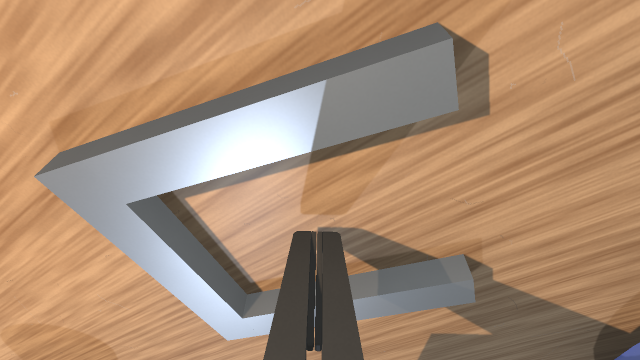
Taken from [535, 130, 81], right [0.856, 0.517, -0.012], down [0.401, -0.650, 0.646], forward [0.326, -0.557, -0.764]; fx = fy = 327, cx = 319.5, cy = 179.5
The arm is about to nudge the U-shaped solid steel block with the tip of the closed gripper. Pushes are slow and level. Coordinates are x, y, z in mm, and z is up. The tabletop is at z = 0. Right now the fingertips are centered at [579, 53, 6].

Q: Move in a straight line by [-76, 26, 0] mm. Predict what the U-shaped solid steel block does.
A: It slides, and turns counterclockwise by about 10° (seen from above).
